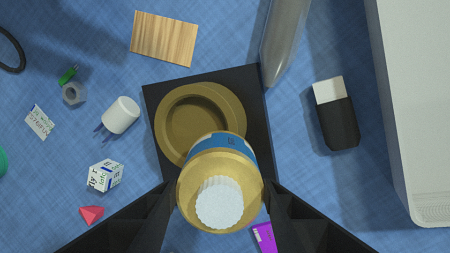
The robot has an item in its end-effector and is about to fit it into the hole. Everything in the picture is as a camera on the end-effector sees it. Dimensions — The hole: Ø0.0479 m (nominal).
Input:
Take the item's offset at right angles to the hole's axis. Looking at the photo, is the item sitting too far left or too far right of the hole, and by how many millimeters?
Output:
Too far right, 24 mm
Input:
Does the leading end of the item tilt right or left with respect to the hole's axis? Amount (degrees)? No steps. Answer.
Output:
left, 17°
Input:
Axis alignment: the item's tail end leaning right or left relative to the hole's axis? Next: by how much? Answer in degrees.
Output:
right, 17°
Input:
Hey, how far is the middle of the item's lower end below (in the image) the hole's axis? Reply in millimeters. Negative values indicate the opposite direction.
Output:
+18
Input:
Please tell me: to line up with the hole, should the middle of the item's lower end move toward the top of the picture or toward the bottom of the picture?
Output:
up
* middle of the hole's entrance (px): [194, 129]
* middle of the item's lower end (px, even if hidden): [221, 163]
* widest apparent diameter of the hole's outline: 66 px
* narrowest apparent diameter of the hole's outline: 60 px
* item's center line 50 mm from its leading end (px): [220, 195]
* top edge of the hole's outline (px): [193, 96]
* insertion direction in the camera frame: [0.29, -0.21, 0.93]
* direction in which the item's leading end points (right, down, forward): [0.00, -0.21, 0.98]
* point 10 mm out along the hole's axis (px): [188, 133]
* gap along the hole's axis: 13 mm
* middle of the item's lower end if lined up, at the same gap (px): [186, 134]
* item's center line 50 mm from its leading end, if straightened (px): [192, 193]
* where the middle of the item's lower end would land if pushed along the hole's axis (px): [226, 157]
